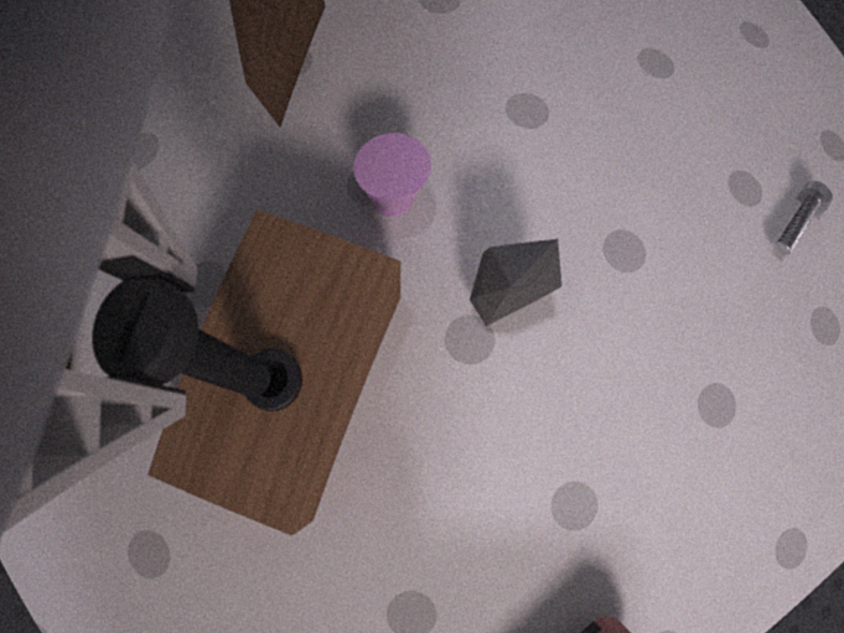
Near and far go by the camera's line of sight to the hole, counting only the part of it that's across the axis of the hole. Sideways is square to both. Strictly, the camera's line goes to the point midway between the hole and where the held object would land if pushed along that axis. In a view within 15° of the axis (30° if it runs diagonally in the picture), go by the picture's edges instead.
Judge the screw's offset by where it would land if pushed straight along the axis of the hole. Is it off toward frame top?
No

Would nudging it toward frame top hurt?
No

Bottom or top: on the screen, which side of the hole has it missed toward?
bottom

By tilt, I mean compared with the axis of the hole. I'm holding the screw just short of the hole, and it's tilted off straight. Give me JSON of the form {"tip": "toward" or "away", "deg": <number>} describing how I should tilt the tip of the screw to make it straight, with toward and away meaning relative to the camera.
{"tip": "away", "deg": 7.5}

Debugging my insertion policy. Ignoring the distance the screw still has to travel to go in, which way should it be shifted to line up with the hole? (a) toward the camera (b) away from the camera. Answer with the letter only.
a
